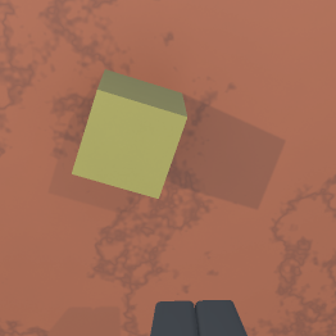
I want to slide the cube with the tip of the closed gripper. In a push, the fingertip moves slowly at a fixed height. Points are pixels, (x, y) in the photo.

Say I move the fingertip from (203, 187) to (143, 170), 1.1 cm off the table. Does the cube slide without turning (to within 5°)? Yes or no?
No
